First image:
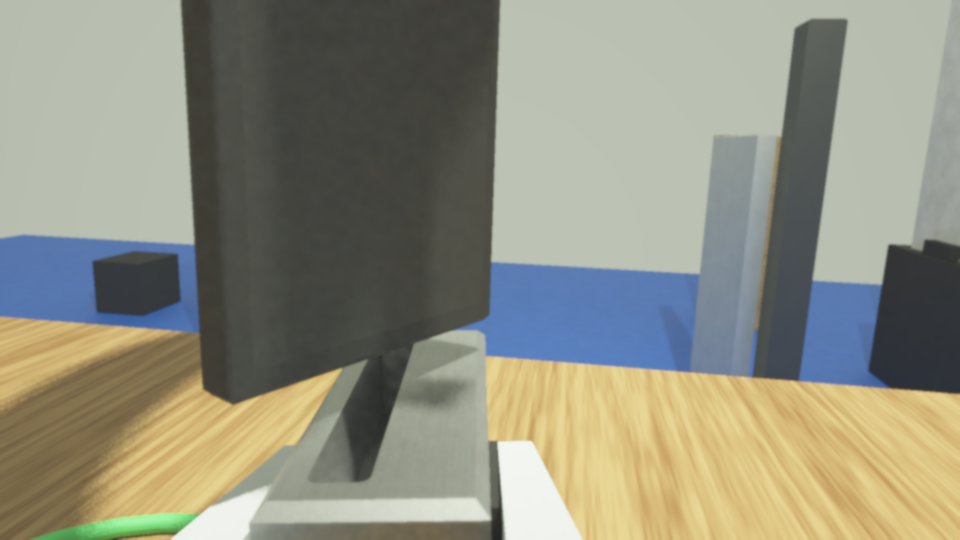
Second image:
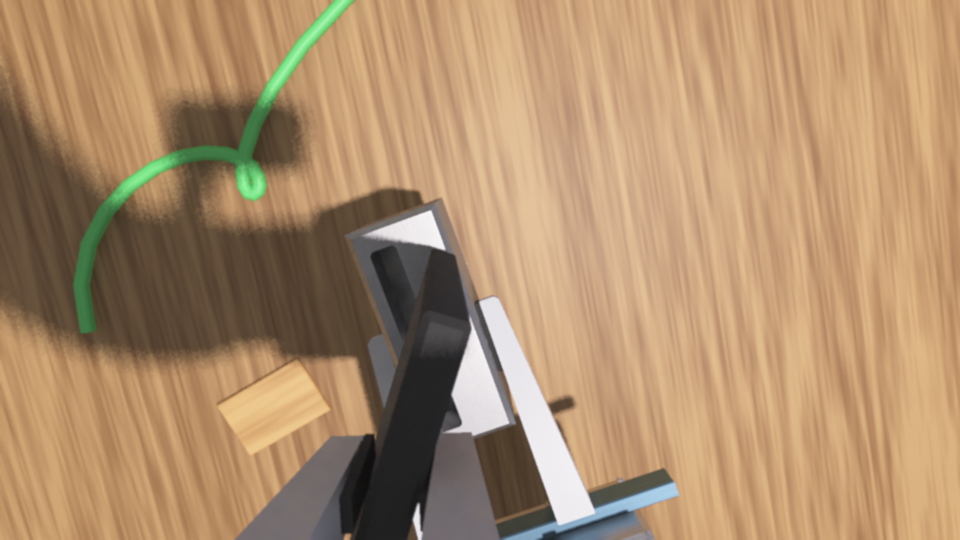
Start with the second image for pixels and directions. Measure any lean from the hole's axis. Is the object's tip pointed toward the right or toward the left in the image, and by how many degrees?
Toward the left, 2°
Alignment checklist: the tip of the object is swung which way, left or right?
left
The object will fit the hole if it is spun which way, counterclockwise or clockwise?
counterclockwise
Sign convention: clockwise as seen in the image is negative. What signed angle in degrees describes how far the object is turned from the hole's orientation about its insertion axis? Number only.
-37
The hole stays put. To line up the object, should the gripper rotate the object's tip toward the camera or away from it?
Rotate the tip 2° toward the camera.
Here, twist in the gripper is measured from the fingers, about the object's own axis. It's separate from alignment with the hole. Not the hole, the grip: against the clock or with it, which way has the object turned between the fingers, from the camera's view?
with
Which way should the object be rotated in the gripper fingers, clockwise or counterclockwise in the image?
Counterclockwise
